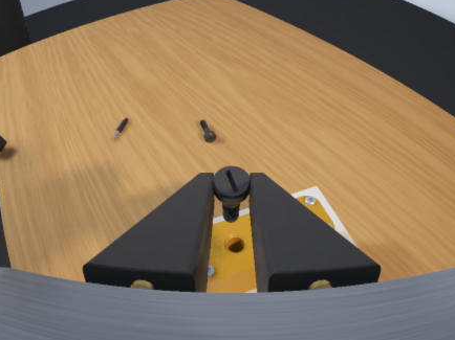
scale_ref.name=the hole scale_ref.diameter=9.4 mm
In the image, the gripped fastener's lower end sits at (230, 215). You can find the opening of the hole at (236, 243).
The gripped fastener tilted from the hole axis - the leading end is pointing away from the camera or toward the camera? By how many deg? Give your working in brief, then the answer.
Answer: If it were straight, the gripped fastener would be seen about 33° from end-on
It's seen about 24° from end-on
Its rear end leans 33 - 24 = 9° toward the camera, so its leading end points away from the camera
Answer: Away, 9°
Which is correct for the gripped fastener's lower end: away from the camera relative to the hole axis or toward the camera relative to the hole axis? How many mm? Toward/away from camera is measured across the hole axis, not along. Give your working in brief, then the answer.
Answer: Leading end at (230, 215), hole at (236, 243)
Gap along the axis ≈ 20.1 mm
Pushed straight in, it lands at (230, 235)
Its miss has a component of 7.3 px away from the camera
Scale that way ≈ 1.62 px/mm
Offset = 7.3 / 1.62 = 4.5 mm
Answer: Away, 4.5 mm
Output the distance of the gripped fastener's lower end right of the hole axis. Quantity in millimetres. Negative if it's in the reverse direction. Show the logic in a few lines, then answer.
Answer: Leading end at (230, 215), hole at (236, 243)
Gap along the axis ≈ 20.1 mm
Pushed straight in, it lands at (230, 235)
Its miss has a component of 5.4 px left
Scale that way ≈ 1.89 px/mm
Offset = 5.4 / 1.89 = 2.9 mm
Answer: -2.9
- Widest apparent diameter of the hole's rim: 18 px
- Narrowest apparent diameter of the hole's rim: 15 px
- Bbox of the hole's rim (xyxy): [227, 235, 245, 251]
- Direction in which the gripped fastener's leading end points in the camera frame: [-0.01, 0.62, 0.79]
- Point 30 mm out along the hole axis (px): (237, 211)
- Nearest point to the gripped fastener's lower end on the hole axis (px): (236, 223)
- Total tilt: 10°
